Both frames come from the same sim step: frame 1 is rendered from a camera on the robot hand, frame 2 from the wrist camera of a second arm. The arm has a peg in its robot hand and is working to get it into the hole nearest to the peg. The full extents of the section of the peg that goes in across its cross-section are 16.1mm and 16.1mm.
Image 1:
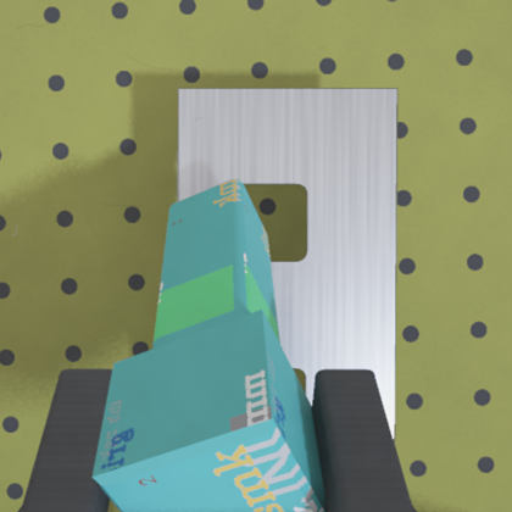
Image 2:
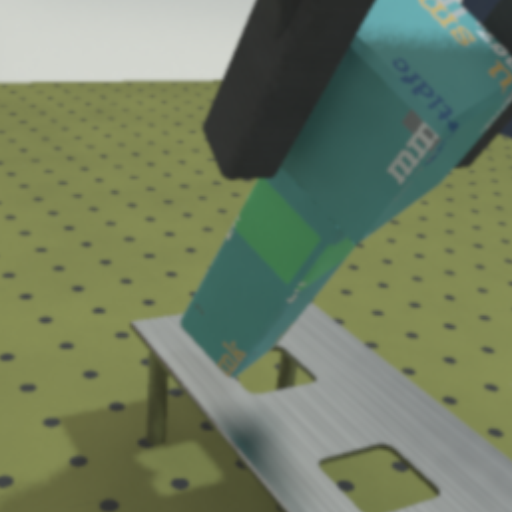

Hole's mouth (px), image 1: [268, 222]
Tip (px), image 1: [219, 223]
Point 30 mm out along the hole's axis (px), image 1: [278, 208]
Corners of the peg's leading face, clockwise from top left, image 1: [166, 206], [239, 176], [270, 240], [200, 268]
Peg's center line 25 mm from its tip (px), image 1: [219, 291]
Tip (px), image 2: [230, 331]
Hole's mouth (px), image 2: [266, 368]
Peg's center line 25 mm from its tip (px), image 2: [277, 261]
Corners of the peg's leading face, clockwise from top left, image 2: [176, 321], [229, 285], [281, 341], [230, 381]
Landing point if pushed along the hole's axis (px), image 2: [225, 379]
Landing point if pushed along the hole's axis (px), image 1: [219, 228]
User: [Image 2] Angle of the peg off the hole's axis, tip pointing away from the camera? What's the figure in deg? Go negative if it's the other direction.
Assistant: 29
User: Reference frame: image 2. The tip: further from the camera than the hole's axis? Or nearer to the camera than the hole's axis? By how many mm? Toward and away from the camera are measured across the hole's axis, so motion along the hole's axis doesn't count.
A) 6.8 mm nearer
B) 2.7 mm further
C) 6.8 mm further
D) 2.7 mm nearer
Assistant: A
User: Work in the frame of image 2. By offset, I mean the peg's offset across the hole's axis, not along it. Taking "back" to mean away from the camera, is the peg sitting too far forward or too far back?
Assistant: too far forward
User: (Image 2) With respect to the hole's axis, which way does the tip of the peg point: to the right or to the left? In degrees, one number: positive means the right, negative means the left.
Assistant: -17
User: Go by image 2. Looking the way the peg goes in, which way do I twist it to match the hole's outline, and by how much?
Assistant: Clockwise, 24°
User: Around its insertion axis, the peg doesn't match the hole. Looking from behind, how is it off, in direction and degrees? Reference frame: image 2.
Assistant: Counter-clockwise by 24°
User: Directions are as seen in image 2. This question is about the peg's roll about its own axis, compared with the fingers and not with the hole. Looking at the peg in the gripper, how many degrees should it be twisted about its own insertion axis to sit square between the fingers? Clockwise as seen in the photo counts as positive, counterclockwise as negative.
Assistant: 24°
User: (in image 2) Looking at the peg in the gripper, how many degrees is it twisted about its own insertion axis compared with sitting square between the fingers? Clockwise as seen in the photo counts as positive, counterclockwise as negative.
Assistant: -24°
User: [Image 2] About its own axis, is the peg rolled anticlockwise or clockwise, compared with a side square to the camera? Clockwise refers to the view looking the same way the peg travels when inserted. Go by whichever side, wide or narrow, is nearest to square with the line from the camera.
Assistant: Clockwise
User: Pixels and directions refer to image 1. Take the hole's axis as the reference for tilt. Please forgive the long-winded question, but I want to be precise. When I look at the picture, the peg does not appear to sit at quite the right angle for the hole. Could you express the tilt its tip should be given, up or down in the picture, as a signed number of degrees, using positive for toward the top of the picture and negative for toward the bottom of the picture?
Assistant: -33°
